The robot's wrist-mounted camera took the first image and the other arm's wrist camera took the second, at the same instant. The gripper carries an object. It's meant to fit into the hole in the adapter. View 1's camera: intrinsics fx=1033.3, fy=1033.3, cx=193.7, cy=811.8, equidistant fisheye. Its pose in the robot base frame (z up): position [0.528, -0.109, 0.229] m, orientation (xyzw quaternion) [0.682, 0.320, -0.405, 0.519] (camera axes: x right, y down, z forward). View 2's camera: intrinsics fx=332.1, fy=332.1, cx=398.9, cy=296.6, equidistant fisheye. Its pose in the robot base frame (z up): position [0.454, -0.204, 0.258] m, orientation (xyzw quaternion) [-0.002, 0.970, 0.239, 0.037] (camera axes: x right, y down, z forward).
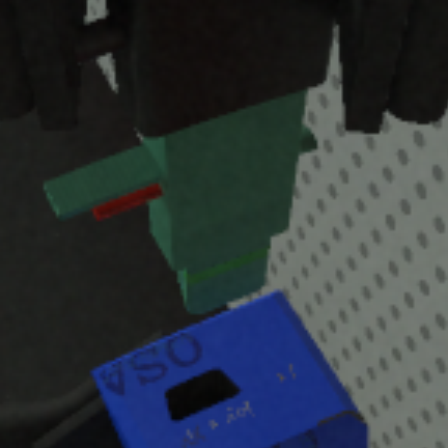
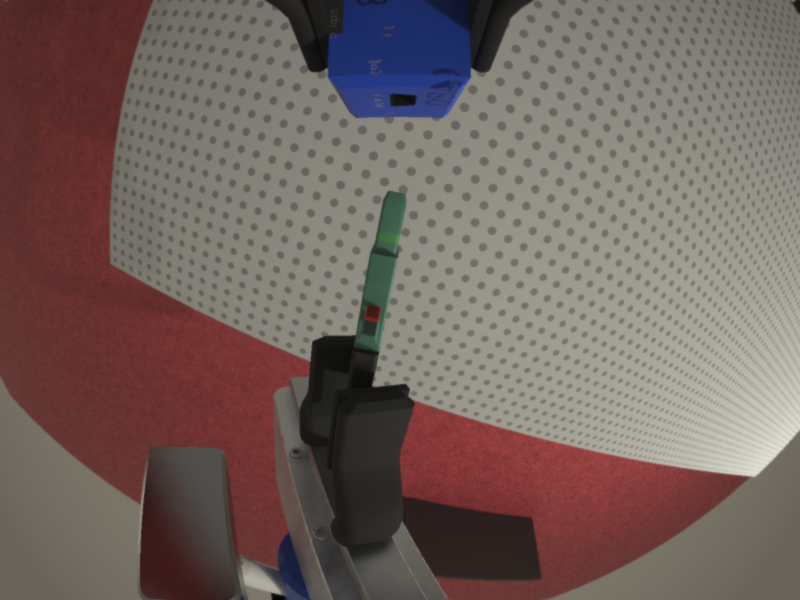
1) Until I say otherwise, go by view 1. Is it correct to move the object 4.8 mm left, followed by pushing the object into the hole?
Not yet. Tilt the object's back end 6° left and 10° away from the camera, pivoting on its tip. Then make that move, and guide it straight in.
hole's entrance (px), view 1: [199, 393]
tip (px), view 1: [218, 290]
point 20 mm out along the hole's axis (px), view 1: [173, 294]
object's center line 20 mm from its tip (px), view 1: [221, 186]
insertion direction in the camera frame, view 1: [0.14, 0.17, 0.97]
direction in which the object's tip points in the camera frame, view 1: [0.01, 0.01, 1.00]
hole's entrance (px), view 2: [403, 100]
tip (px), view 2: [397, 192]
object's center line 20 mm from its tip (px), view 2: [379, 280]
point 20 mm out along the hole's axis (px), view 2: [403, 197]
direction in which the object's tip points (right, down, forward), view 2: [0.20, -0.92, -0.34]
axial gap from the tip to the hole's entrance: 19.0 mm
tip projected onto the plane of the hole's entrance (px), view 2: [397, 106]
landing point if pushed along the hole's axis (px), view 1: [237, 385]
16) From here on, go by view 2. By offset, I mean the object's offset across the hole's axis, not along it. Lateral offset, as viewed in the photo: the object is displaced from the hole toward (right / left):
Left
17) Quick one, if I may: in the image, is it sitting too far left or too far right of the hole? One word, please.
left
